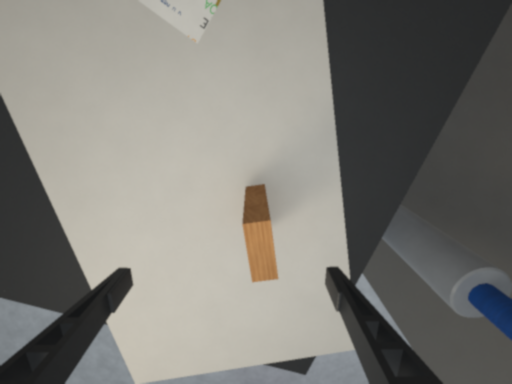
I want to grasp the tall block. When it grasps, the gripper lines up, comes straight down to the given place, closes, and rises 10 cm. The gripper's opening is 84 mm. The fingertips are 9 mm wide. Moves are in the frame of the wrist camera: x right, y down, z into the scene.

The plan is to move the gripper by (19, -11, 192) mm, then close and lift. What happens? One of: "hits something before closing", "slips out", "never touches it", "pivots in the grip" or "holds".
holds

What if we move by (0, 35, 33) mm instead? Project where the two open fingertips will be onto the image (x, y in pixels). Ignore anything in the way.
(160, 319) and (309, 318)
